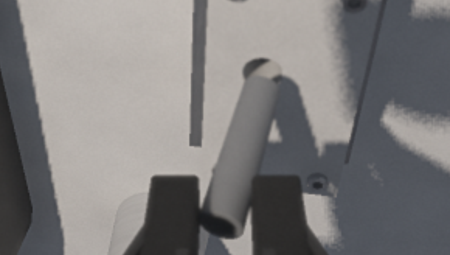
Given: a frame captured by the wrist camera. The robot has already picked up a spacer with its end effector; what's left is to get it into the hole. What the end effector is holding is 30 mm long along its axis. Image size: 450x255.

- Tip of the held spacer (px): [261, 89]
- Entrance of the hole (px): [262, 74]
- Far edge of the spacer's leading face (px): [261, 102]
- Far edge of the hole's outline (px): [261, 89]
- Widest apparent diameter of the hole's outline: 39 px
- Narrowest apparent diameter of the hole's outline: 30 px
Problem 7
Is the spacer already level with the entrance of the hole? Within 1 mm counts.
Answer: No
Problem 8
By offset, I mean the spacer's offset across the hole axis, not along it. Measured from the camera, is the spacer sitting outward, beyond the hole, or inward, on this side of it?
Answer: Inward
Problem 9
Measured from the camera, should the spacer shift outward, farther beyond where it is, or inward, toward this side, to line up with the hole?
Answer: Outward
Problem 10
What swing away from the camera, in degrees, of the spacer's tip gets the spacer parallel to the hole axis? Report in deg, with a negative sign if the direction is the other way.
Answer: 7
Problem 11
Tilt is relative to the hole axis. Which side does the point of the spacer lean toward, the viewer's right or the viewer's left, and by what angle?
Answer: The viewer's right, 10°
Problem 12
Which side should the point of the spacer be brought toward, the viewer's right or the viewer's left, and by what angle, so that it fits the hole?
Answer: The viewer's left, 10°
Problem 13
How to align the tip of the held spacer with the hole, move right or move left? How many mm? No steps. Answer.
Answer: 0.1 mm left
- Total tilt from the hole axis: 12°
